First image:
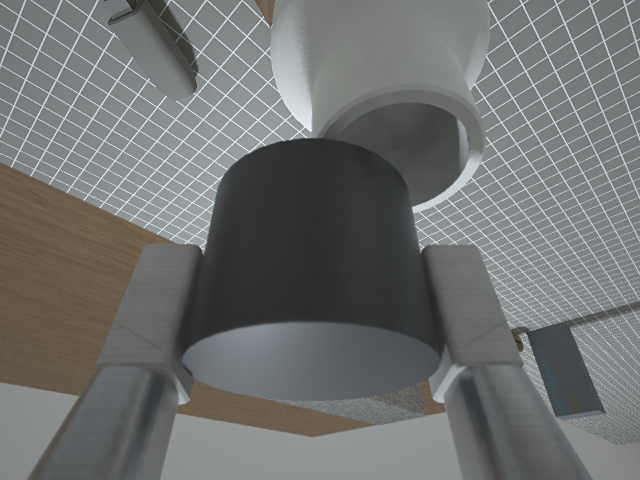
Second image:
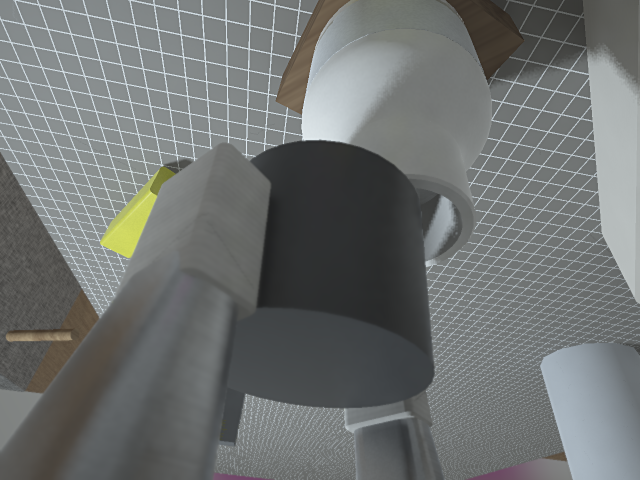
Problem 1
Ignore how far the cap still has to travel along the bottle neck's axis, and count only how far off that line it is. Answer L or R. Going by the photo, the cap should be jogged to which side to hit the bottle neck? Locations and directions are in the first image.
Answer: R
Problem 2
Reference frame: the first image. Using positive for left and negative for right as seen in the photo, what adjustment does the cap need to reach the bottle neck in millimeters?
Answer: -16.6 mm
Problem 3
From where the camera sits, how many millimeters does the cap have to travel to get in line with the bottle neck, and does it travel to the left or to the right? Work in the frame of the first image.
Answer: 16.6 mm, to the right
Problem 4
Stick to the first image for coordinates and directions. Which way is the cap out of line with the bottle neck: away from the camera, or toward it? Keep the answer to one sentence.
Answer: It is out of line away from the camera.
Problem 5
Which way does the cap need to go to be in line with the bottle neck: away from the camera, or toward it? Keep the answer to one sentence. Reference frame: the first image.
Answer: It needs to go toward the camera.
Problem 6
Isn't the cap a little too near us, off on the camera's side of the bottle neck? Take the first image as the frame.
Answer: No
